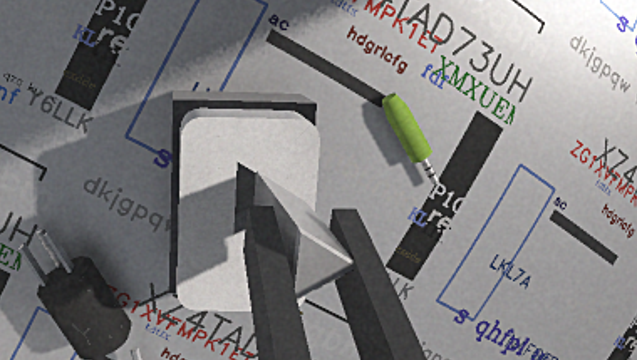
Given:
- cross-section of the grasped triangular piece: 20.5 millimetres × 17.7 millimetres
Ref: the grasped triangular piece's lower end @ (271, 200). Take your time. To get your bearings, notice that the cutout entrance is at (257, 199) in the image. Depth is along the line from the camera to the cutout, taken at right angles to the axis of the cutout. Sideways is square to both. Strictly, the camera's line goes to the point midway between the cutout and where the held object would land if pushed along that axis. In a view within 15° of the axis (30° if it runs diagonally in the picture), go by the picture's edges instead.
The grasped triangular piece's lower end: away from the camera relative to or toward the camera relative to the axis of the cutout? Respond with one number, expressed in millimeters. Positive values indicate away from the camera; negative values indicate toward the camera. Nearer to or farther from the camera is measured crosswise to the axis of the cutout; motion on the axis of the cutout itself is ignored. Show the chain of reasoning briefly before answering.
Leading end at (271, 200), cutout at (257, 199)
Gap along the axis ≈ 0.7 mm
Pushed straight in, it lands at (270, 200)
Its miss has a component of 6.6 px away from the camera
Scale that way ≈ 2.88 px/mm
Offset = 6.6 / 2.88 = 2.3 mm
=> 2.3
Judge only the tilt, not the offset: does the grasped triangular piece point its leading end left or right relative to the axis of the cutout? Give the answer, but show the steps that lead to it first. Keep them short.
Leading end at (271, 200)
50 mm back along its center line: (309, 256)
If it were straight, that would be at (299, 255)
The difference has a component of 9.3 px right
At about 3.94 px/mm, that's 9.3 / 3.94 = 2.4 mm
Its tail end leans asin(2.4 / 50) = 3° that way, so its leading end points left
=> Left
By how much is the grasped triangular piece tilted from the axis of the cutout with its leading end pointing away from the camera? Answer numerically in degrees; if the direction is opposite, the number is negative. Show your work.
Leading end at (271, 200)
50 mm back along its center line: (309, 256)
If it were straight, that would be at (299, 255)
The difference has a component of 4.9 px away from the camera
At about 3.58 px/mm, that's 4.9 / 3.58 = 1.4 mm
Its tail end leans asin(1.4 / 50) = 2° that way, so its leading end points toward the camera
=> -2
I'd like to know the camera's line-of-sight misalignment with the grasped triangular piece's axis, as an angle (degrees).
20°
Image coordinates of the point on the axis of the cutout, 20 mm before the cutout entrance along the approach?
(265, 217)
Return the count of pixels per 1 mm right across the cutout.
3.0
